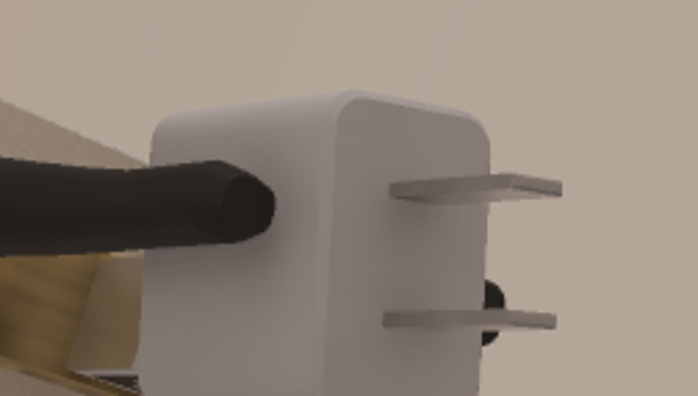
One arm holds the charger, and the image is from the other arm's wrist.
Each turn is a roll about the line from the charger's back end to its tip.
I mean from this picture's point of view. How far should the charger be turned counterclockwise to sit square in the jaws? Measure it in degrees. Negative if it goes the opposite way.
-15

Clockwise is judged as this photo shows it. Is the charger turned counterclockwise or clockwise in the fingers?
counterclockwise
